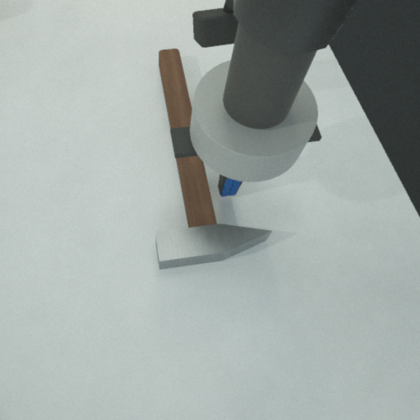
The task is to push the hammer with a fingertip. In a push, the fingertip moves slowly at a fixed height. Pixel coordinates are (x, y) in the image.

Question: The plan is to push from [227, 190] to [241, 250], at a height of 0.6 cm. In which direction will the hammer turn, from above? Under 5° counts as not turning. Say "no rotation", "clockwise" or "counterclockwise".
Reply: clockwise
